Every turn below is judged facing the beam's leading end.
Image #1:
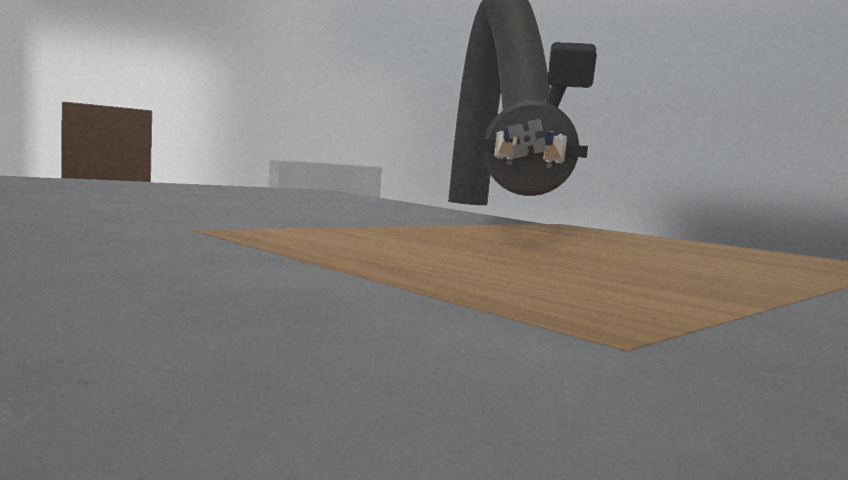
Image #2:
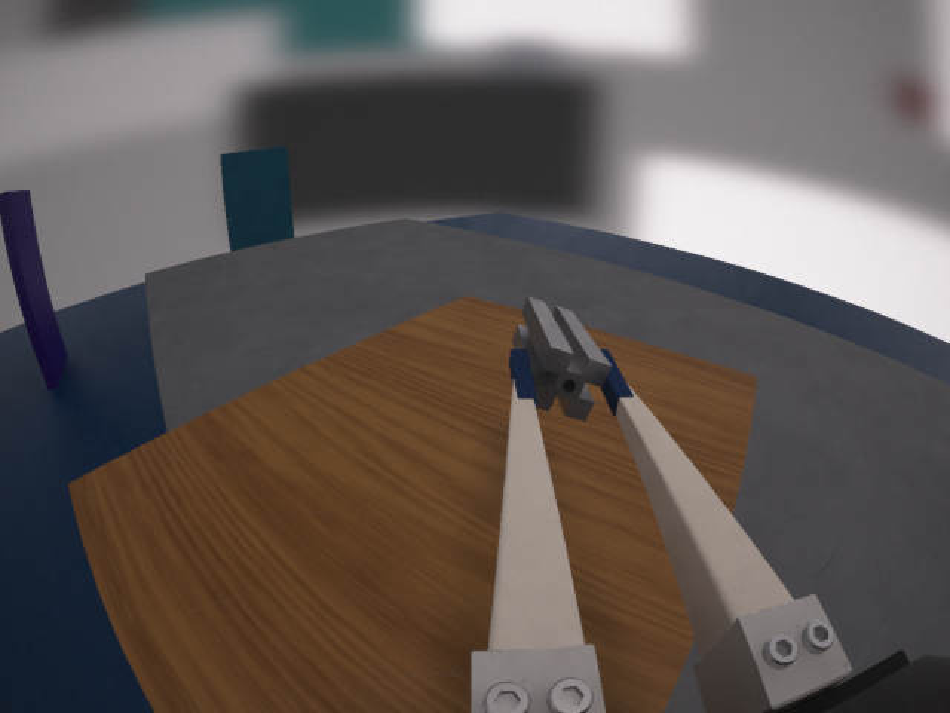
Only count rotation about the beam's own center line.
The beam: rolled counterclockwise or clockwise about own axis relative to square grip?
counterclockwise
